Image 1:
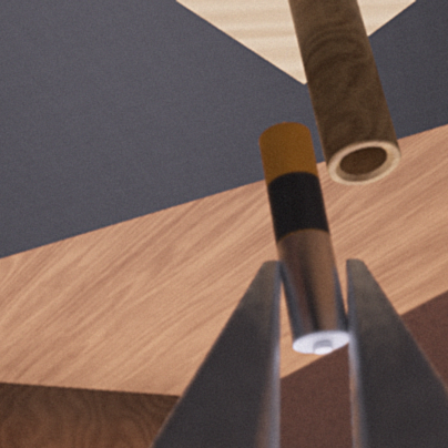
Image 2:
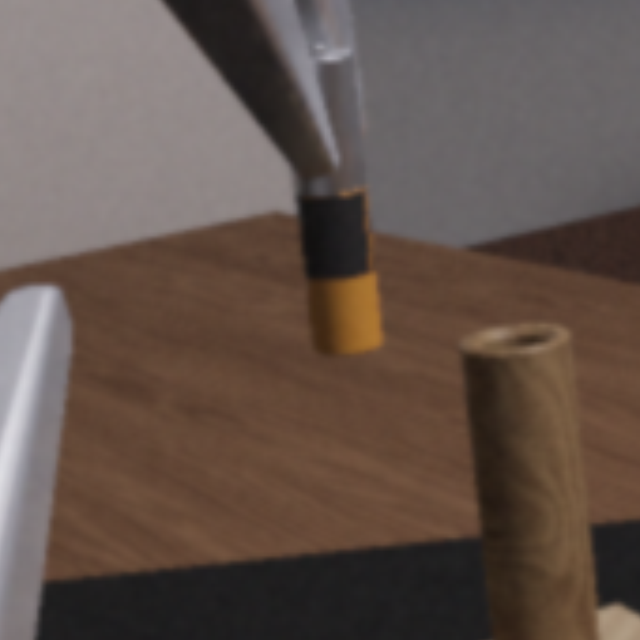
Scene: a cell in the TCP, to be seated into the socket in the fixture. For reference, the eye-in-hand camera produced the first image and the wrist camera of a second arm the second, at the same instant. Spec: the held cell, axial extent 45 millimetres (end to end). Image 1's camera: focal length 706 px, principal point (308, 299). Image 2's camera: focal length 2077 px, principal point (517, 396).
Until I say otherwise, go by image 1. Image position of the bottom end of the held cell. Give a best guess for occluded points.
(284, 136)
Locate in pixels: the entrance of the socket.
(364, 164)
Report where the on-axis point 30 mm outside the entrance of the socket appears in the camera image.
(394, 280)
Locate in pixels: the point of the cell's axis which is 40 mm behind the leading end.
(318, 322)
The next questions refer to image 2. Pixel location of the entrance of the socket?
(514, 337)
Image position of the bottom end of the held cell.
(347, 347)
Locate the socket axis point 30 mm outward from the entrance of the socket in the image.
(494, 148)
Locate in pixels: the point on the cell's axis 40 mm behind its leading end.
(319, 81)
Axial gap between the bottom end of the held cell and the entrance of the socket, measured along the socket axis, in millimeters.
5 mm
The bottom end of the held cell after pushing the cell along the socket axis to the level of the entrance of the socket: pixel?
(351, 376)
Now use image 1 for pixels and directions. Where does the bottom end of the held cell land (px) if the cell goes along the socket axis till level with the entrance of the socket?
(280, 118)
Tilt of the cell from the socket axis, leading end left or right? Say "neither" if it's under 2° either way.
neither
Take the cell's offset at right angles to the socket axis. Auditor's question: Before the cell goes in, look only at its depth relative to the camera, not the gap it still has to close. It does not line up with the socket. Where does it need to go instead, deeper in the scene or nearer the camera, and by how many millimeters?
Deeper in the scene, 24 mm
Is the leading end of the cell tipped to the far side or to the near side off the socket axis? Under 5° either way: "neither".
neither
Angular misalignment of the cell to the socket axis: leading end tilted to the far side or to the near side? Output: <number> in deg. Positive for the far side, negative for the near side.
-2
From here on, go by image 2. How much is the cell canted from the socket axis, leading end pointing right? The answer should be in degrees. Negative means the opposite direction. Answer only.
-1
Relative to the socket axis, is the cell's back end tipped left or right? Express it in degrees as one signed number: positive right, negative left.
+1
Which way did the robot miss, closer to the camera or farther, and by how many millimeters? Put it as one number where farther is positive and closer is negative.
-12 mm
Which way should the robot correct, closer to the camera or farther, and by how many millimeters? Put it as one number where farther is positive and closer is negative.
+12 mm
